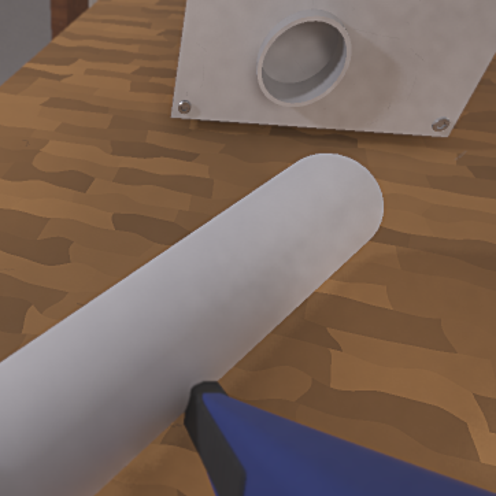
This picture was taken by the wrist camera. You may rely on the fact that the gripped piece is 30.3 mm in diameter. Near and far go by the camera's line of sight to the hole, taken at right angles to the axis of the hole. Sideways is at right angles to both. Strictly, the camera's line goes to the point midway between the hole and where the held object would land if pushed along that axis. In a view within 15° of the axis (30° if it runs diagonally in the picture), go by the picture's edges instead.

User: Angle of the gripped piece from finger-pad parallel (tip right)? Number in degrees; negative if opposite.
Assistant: 48

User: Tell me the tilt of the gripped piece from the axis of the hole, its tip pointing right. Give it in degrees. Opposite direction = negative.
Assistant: 29

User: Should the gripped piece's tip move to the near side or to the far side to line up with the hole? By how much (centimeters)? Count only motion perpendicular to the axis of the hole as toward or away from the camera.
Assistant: 0.61 cm to the near side

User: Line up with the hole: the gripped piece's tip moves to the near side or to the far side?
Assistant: near side
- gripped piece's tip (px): (325, 206)
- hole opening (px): (302, 64)
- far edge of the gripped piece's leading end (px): (328, 253)
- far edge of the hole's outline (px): (311, 99)
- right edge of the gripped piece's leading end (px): (382, 197)
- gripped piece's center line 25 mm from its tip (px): (278, 243)
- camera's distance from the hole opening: 24.4 cm
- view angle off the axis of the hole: 21°
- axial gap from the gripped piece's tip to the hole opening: 9.13 cm
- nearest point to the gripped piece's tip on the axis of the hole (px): (334, 184)
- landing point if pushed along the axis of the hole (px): (297, 82)
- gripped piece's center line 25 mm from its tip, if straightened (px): (337, 260)
